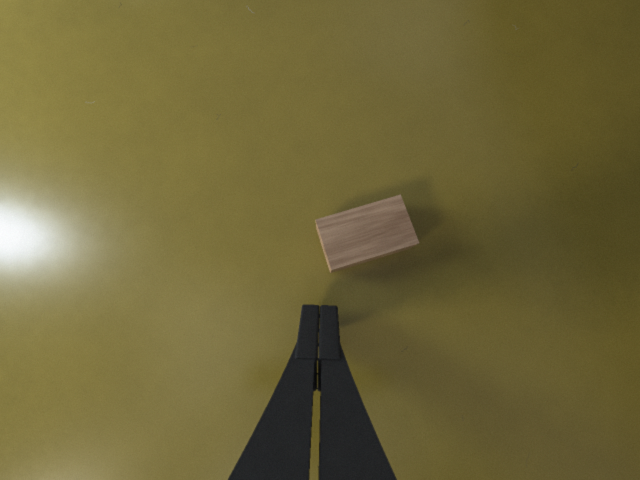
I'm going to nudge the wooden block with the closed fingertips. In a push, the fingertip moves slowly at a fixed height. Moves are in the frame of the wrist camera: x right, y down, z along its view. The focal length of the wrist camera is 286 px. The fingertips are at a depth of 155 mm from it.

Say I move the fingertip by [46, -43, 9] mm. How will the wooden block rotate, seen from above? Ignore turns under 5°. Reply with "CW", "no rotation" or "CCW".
CCW
